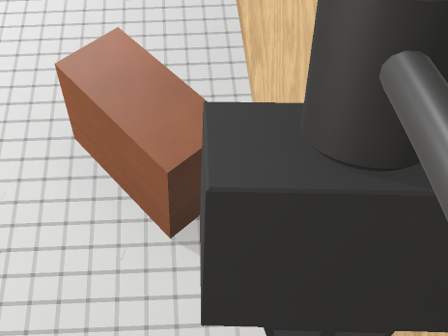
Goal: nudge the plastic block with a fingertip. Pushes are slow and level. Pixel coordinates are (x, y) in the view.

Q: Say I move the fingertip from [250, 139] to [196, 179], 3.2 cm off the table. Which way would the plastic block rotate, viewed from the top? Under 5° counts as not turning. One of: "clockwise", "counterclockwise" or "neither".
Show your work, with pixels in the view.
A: In the view, it goes mostly left.
The center of mass is at [143, 132]. Projected to the push's height, it's at [144, 139].
The push's line passes below the center of mass.
Pushing left, below the center of mass, turns it clockwise.
Answer: clockwise
